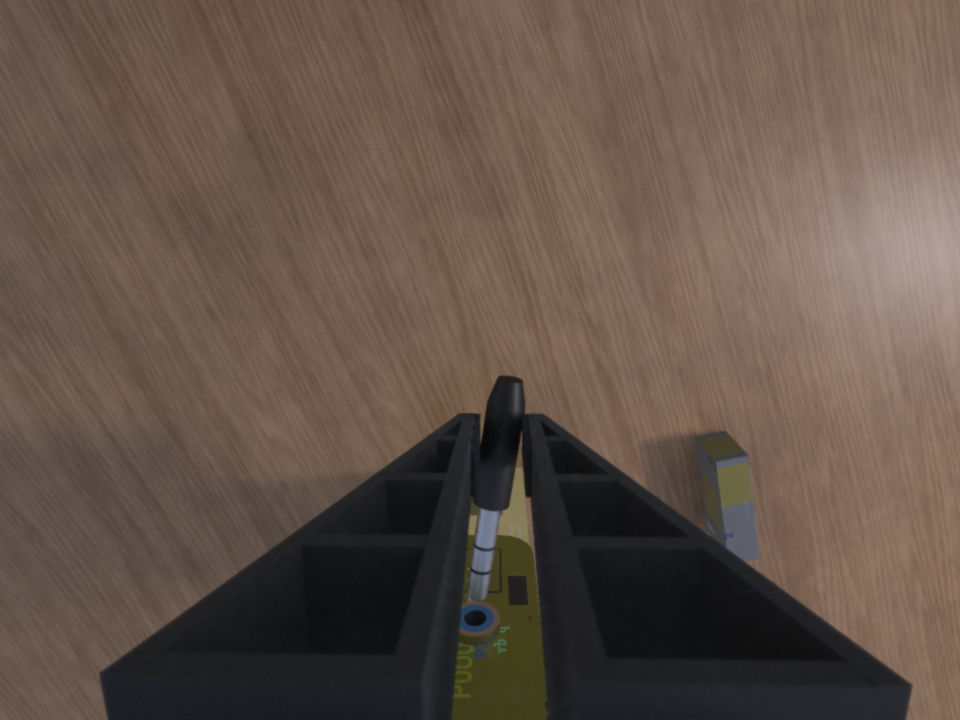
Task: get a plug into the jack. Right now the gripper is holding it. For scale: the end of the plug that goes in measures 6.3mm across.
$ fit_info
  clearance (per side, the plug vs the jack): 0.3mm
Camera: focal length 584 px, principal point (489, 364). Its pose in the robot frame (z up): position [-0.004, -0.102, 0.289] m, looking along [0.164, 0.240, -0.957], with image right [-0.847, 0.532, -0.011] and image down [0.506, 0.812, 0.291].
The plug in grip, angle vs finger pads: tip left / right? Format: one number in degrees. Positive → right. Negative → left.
-8
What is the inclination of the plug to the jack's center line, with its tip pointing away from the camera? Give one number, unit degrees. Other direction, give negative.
-3
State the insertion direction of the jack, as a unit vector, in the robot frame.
[0.53, 0.85, 0.00]
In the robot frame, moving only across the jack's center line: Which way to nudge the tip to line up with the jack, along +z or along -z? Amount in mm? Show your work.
Move right ≈ -0.4 mm, along [-0.85, 0.53, -0.04]
Move farther from the camera ≈ 5.0 mm, along [0.04, -0.02, -1.00]
z: -0.4 × -0.04 + 5.0 × -1.0 = -5.0 mm
Answer: 5.0 mm -z
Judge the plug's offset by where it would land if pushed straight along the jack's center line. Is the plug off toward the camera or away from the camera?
toward the camera
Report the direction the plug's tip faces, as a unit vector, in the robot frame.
[0.64, 0.76, 0.05]
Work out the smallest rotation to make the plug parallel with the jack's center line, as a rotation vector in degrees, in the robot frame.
[-3, 2, 8]
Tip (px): (476, 595)
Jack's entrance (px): (475, 618)
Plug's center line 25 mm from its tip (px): (488, 518)
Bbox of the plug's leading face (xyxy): [468, 591, 483, 600]
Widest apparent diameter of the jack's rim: 23 px
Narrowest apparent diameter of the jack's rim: 16 px
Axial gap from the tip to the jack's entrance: 12.0 mm
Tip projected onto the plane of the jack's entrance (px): (476, 629)
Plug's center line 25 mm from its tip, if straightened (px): (475, 520)
